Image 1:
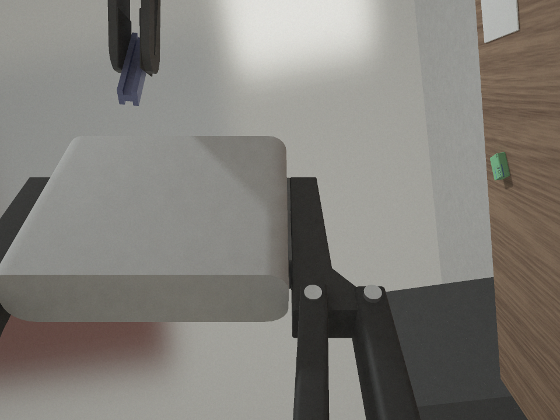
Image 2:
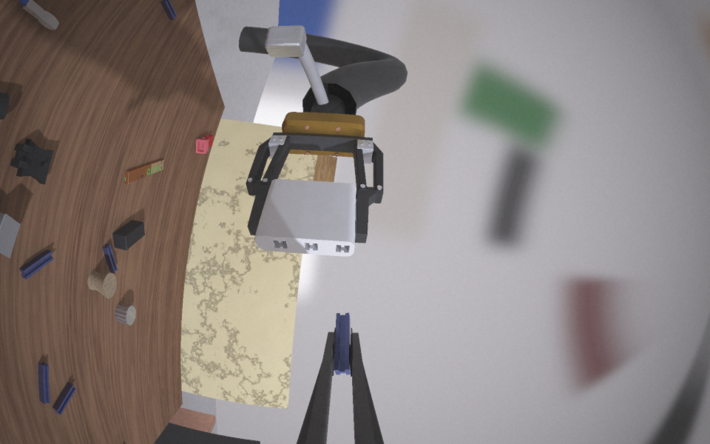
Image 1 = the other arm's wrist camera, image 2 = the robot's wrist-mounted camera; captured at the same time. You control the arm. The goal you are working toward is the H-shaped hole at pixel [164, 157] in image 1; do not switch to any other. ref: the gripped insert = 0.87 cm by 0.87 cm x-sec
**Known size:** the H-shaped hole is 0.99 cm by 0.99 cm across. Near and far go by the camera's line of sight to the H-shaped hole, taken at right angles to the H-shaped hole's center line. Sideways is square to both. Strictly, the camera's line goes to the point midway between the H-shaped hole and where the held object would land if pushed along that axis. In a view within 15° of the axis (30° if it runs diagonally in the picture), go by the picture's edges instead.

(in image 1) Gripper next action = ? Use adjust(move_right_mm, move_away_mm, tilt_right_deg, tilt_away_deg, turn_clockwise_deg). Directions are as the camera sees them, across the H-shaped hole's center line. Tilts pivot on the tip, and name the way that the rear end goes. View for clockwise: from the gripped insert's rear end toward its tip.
adjust(21.3, -16.8, 7, 12, 9)
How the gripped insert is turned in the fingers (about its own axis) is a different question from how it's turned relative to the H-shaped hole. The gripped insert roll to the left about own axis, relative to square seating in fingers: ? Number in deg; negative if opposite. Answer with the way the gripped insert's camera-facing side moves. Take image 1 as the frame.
-7
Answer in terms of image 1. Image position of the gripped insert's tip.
(127, 98)
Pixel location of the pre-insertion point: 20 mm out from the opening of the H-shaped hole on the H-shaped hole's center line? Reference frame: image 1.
(173, 127)
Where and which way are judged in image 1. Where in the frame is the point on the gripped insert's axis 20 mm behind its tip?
(135, 68)
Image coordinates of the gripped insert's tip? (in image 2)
(343, 316)
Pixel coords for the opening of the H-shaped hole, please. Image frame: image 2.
(311, 247)
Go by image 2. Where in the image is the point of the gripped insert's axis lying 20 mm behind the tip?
(342, 342)
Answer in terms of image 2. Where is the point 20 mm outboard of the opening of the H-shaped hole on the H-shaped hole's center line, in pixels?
(308, 270)
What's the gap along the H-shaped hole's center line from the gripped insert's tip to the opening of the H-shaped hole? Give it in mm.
51.3 mm
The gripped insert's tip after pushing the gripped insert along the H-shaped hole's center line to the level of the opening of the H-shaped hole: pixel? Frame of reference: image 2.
(345, 252)
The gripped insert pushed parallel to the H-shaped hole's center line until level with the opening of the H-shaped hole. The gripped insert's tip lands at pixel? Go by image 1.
(94, 168)
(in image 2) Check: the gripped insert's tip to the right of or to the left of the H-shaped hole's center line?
Right
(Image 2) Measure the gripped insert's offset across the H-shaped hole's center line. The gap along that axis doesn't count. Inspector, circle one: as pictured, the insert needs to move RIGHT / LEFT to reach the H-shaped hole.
Left
